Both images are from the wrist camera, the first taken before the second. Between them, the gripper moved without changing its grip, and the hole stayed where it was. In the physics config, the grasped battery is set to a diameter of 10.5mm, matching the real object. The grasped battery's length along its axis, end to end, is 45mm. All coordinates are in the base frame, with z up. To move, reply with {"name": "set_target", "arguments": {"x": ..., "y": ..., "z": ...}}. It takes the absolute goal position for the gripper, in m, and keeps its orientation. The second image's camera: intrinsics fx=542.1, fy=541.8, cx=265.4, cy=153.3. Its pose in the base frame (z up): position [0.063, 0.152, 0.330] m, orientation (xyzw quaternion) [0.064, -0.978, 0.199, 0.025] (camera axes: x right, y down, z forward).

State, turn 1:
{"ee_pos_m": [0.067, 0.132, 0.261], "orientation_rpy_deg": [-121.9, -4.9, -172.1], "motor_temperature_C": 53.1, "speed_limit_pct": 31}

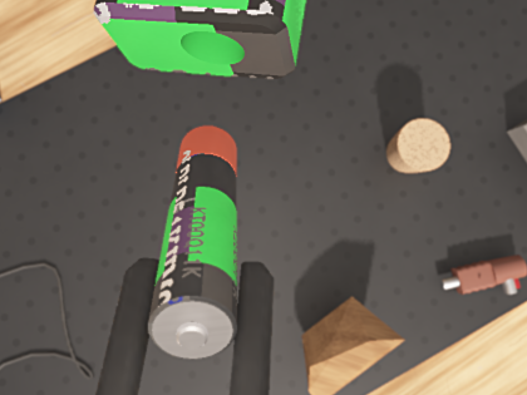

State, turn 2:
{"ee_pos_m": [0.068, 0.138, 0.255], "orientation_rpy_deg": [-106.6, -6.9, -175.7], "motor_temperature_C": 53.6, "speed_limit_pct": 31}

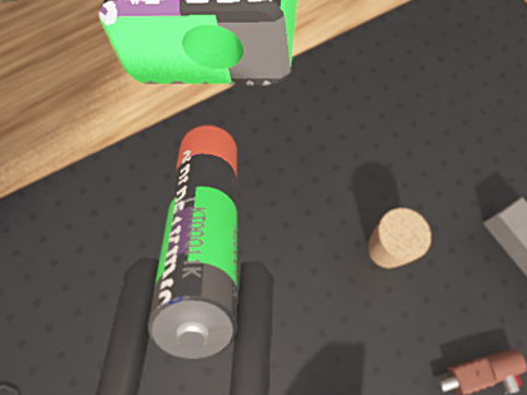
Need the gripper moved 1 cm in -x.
{"name": "set_target", "arguments": {"x": 0.058, "y": 0.138, "z": 0.255}}
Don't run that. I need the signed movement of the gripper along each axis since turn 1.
[0.001, 0.006, -0.006]
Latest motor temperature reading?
53.6 C
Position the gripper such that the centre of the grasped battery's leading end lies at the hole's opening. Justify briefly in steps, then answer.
Now at [0.068, 0.138, 0.255]
Move by [0.002, -0.017, 0.009]
x: 0.068 + 0.002 = 0.070
y: 0.138 - 0.017 = 0.121
z: 0.255 + 0.009 = 0.264
Answer: {"name": "set_target", "arguments": {"x": 0.070, "y": 0.121, "z": 0.264}}
